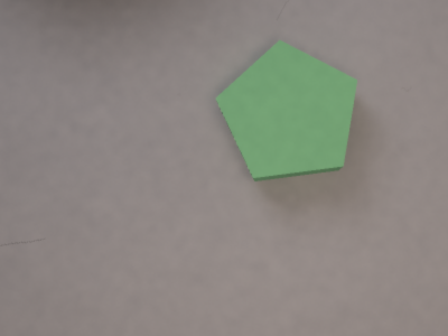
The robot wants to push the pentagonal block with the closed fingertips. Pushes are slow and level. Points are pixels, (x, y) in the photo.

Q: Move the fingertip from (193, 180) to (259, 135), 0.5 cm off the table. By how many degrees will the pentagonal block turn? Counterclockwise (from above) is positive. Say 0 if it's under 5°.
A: 0
